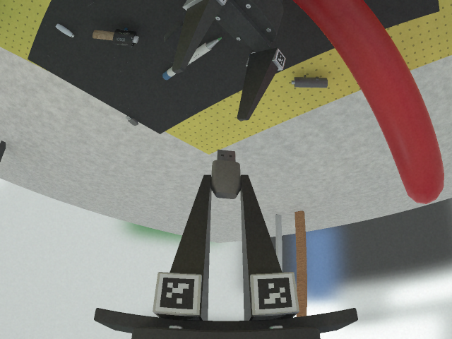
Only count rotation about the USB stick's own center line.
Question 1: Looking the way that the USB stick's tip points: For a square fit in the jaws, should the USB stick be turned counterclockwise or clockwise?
counterclockwise
